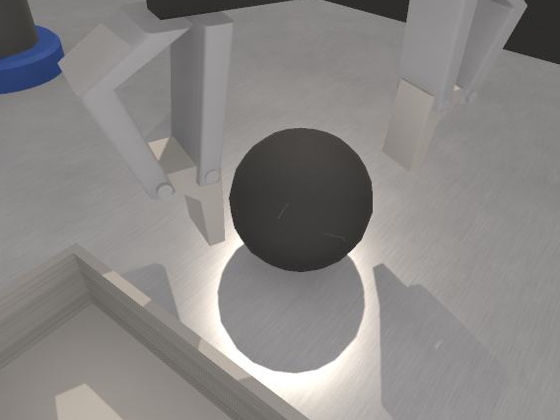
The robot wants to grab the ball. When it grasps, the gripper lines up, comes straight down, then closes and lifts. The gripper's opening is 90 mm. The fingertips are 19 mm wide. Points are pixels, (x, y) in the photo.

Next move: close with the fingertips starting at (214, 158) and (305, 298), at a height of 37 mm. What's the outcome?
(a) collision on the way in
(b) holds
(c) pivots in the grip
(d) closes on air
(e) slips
e
